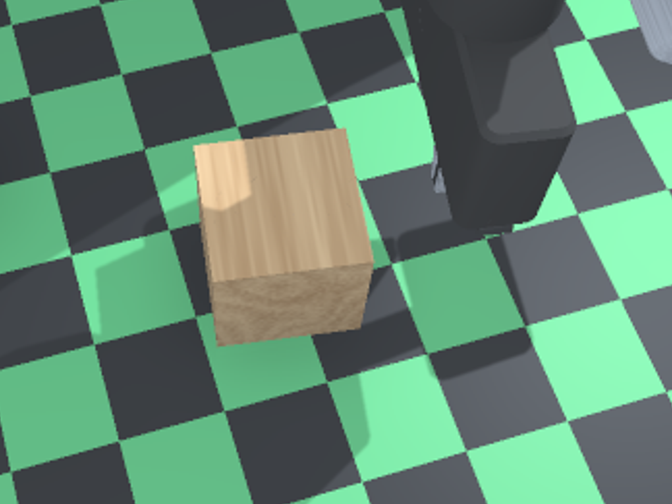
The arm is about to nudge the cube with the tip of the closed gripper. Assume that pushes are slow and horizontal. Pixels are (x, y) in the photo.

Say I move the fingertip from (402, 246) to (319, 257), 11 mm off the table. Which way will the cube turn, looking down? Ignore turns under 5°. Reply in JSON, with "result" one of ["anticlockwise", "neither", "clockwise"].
{"result": "neither"}
